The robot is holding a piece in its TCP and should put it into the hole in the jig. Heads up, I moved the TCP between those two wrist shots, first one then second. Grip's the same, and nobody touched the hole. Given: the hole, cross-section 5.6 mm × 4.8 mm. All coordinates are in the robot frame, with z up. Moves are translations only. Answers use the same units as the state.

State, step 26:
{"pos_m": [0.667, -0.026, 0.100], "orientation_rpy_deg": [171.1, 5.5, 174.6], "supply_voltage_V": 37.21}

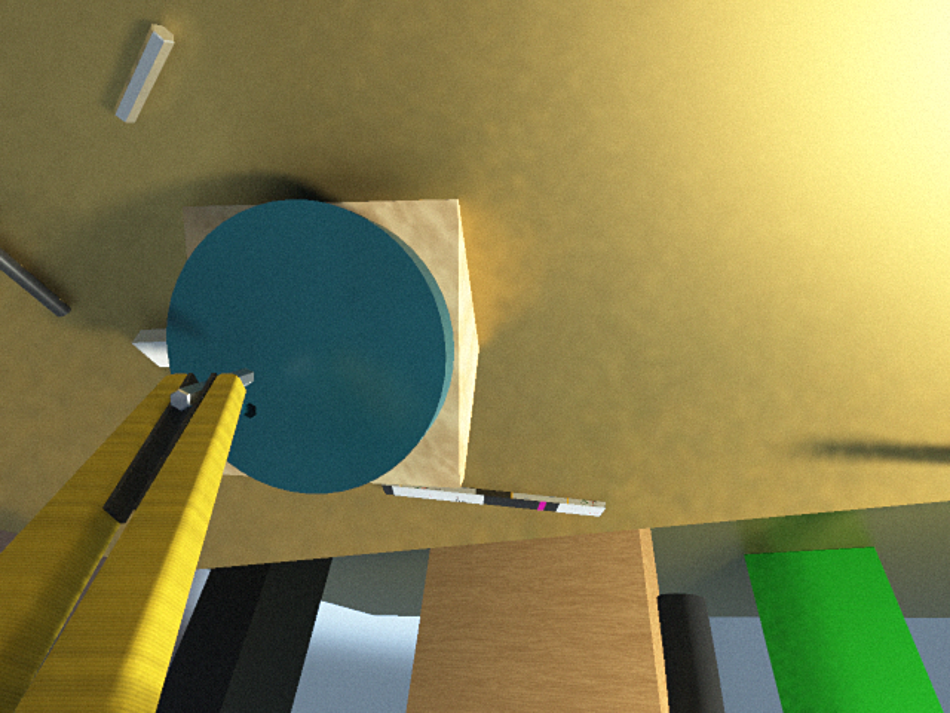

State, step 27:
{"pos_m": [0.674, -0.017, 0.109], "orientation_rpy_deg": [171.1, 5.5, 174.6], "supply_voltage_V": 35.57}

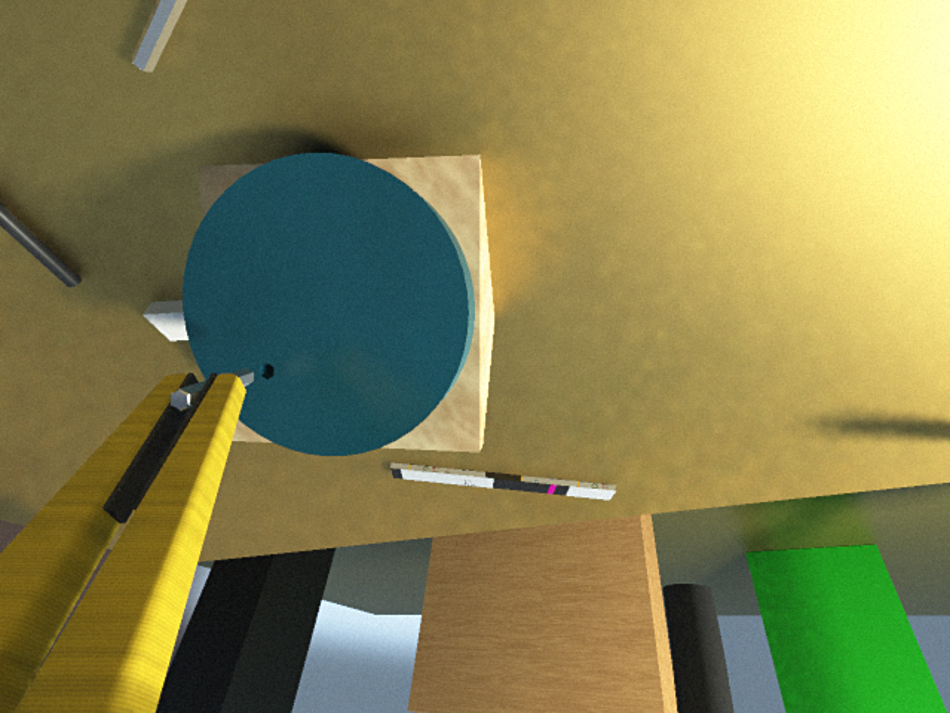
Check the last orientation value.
[171.1, 5.5, 174.6]
